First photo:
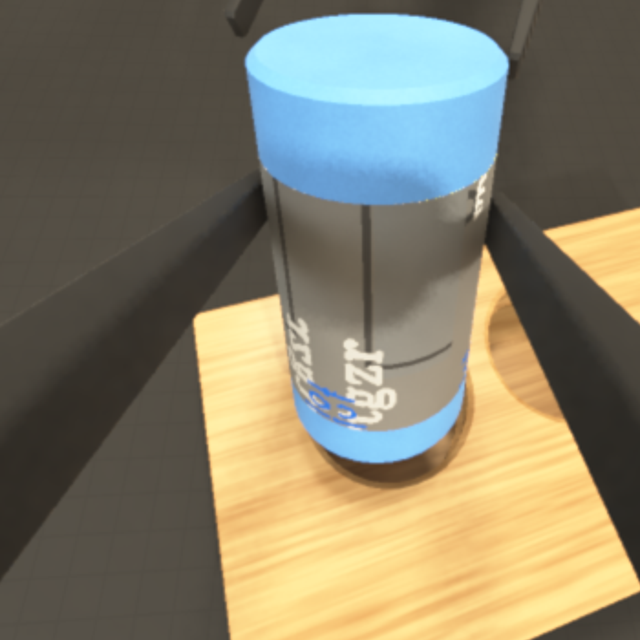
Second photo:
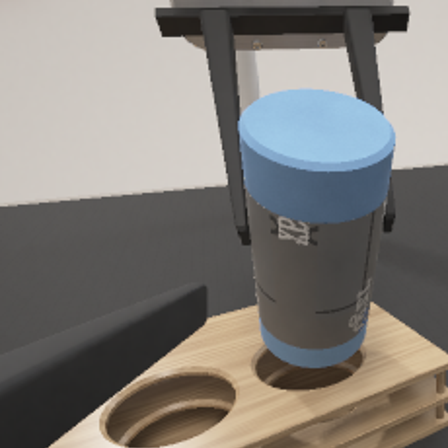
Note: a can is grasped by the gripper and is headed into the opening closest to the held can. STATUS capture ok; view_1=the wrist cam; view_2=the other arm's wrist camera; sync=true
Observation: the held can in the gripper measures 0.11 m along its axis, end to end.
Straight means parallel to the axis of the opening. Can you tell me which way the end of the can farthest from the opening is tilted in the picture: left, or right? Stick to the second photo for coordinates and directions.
Right

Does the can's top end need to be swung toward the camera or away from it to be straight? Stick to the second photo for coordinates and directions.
The top end needs to be swung away from the camera.

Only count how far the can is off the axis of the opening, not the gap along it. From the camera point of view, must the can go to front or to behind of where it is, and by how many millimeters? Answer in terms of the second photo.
To front, 2.7 mm

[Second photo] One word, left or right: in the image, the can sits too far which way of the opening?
right

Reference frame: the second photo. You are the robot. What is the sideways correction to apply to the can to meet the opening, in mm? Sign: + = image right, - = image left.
-4.3 mm
